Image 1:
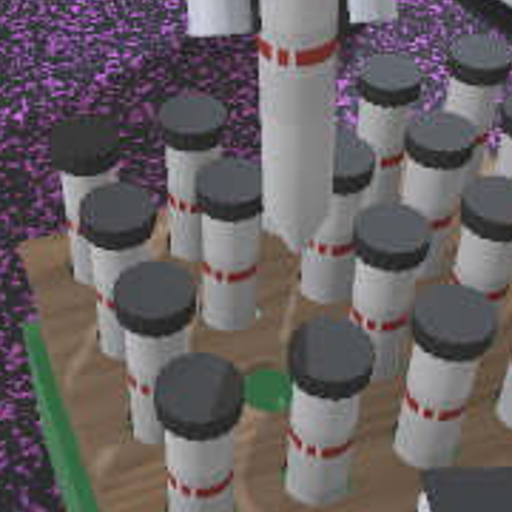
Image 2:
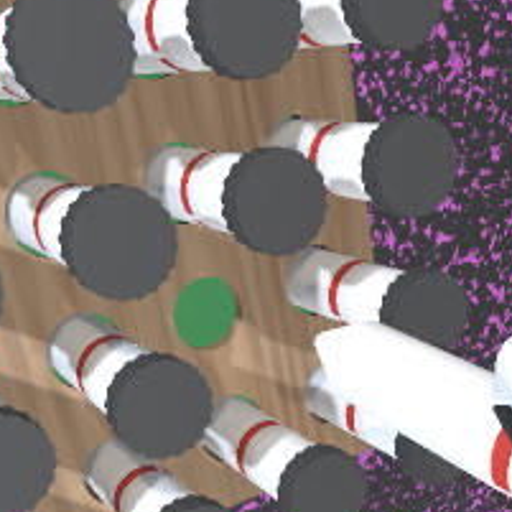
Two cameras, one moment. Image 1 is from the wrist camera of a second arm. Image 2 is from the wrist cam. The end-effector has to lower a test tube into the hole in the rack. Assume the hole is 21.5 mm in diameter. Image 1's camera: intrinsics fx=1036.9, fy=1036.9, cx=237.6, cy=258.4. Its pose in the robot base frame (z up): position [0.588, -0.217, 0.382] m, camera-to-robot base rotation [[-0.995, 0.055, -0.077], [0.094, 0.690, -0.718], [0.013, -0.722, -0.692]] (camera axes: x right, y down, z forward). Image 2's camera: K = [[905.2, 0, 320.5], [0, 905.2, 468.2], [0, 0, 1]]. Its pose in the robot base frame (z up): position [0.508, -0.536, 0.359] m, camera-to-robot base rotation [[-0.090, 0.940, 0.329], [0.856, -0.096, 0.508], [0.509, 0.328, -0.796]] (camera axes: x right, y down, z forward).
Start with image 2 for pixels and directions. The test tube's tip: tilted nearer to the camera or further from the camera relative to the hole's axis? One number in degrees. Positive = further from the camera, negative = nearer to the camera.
-3
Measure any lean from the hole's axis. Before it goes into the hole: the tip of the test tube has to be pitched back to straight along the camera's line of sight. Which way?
Away from the lens
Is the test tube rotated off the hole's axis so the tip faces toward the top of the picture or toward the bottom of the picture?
up
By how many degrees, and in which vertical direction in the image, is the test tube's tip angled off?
2° up
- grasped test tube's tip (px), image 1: (297, 247)
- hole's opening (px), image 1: (270, 385)
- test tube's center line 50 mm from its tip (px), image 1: (297, 105)
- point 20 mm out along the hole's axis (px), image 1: (272, 344)
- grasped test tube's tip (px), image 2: (323, 341)
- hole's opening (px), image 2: (208, 314)
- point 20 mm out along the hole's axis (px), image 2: (238, 328)
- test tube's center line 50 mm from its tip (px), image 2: (463, 413)
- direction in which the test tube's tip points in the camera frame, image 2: [-0.53, -0.38, 0.76]
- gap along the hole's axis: 61.7 mm
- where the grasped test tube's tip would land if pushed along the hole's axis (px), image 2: (212, 294)
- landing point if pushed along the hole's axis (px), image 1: (287, 387)
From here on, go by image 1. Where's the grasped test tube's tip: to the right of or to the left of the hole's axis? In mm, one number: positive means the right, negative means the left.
5.6
